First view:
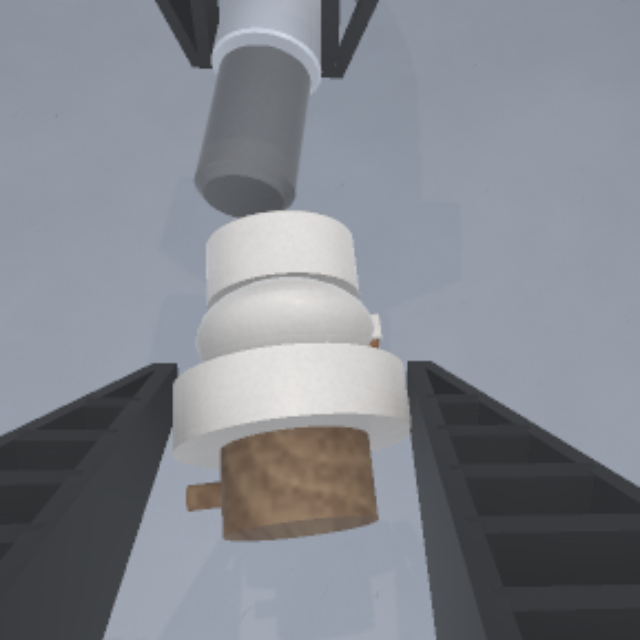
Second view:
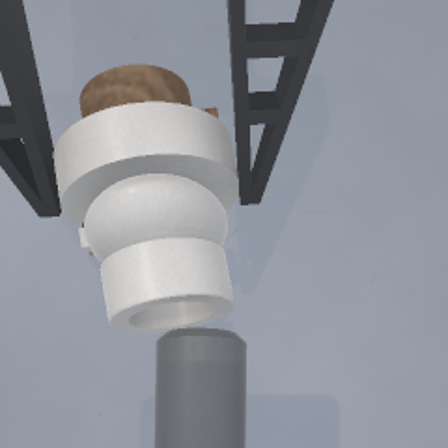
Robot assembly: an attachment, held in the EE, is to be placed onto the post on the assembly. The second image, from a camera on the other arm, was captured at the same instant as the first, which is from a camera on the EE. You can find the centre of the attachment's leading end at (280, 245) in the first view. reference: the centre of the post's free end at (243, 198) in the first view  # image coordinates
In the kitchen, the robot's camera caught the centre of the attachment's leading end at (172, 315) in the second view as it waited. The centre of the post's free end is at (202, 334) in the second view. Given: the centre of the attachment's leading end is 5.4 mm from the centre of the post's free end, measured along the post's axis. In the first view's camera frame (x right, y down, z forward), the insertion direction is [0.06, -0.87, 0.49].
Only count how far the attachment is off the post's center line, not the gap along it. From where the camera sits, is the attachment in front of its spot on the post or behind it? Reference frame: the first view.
behind
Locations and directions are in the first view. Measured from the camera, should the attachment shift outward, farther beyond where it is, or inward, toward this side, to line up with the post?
Inward
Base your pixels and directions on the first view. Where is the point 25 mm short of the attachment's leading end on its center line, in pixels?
(289, 370)
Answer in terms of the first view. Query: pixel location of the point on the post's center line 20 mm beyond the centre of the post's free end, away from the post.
(226, 294)
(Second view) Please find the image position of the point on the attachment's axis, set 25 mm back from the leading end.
(154, 209)
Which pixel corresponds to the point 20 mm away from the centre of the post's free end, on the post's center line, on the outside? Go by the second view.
(203, 241)
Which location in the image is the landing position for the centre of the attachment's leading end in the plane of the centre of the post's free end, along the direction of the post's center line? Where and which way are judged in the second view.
(172, 339)
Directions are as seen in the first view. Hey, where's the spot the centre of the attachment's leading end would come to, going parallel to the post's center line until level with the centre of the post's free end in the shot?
(283, 221)
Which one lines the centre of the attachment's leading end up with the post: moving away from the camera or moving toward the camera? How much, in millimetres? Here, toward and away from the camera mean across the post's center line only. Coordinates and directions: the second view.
7.9 mm toward
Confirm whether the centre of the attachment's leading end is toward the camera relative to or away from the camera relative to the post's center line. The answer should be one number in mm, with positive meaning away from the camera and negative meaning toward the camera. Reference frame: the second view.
+7.9
